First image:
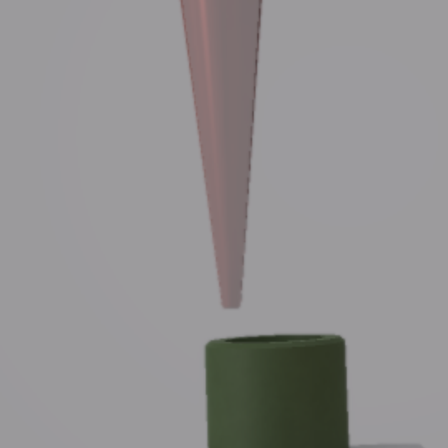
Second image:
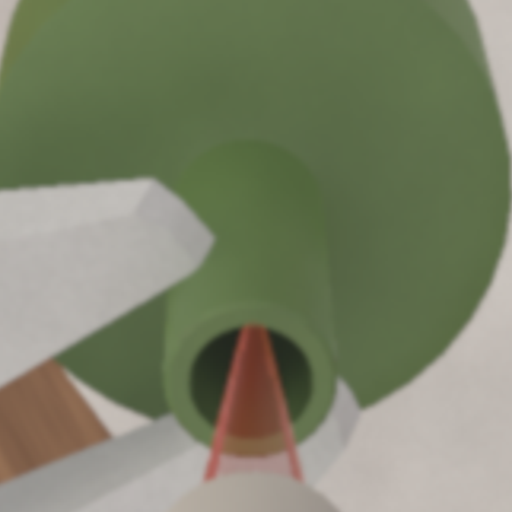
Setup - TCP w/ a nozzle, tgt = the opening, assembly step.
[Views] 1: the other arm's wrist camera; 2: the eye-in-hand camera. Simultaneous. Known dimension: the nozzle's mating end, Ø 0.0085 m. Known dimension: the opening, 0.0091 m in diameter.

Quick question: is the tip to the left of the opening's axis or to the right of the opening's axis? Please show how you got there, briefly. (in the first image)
Tip at (231, 307), opening at (275, 338)
Gap along the axis ≈ 2.8 mm
Pushed straight in, it lands at (232, 338)
Its miss has a component of 42.5 px to the left
Scale that way ≈ 10.98 px/mm
Offset = 42.5 / 10.98 = 3.9 mm
Final answer: Left
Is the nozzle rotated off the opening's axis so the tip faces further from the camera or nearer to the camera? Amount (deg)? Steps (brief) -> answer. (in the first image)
Tip at (231, 307)
20 mm back along its center line: (224, 91)
If it were straight, that would be at (224, 92)
The difference has a component of 0.3 px nearer to the camera
At about 1.06 px/mm, that's 0.3 / 1.06 = 0.3 mm
Its tail end leans asin(0.3 / 20) = 1° that way, so its tip points further from the camera
Final answer: Further, 1 degree
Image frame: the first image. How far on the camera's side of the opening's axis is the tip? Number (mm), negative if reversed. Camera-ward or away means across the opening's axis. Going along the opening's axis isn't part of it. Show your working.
The first image: tip at (231, 307), opening at (275, 338)
The second image: tip at (254, 333), opening at (251, 382)
Let g be the gap along the axis, d the offset away from the first image's camera, and s the offset to the right in the first image
s ≈ -3.9 mm
In the first image it looks 3.0 mm out along the axis: 1.0 g + 0.06 d = 3.0
In the second image it looks 0.3 mm across the axis (right is positive): 0.78 d + 0.63 s = 0.3
Solving: g = 2.8 mm, d = 3.5 mm
Final answer: -3.5
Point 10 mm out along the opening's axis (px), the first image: (271, 227)
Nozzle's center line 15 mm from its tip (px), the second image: (253, 426)
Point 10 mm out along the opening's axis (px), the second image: (252, 443)
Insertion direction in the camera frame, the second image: [-0.03, -0.42, 0.91]
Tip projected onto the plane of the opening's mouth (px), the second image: (253, 317)
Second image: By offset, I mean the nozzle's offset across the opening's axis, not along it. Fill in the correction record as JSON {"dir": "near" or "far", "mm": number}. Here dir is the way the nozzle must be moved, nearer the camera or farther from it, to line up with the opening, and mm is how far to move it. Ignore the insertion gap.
{"dir": "far", "mm": 5.2}
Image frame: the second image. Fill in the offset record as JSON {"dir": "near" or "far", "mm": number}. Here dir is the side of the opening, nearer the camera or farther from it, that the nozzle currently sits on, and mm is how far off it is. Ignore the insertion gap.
{"dir": "near", "mm": 5.2}
